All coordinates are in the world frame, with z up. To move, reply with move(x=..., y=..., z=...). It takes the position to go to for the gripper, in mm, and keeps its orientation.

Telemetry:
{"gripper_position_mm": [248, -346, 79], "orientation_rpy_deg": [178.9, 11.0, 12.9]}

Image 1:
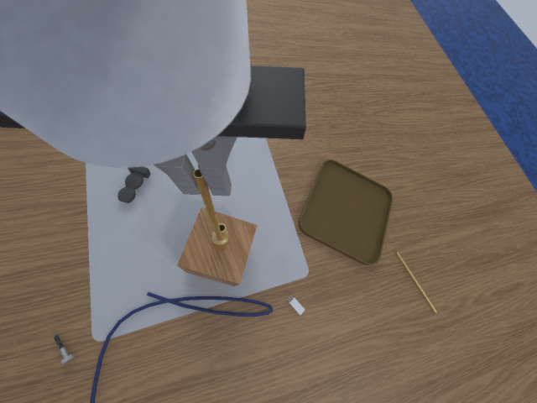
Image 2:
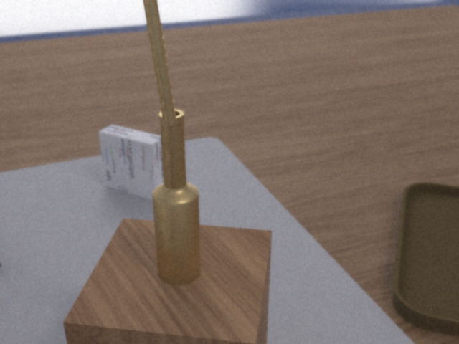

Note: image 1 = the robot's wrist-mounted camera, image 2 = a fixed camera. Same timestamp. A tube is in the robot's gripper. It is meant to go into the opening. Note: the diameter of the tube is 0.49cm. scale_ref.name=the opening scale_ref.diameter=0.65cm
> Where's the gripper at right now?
[248, -346, 79]
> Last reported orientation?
[178.9, 11.0, 12.9]
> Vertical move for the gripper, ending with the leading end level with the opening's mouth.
move(x=248, y=-346, z=79)
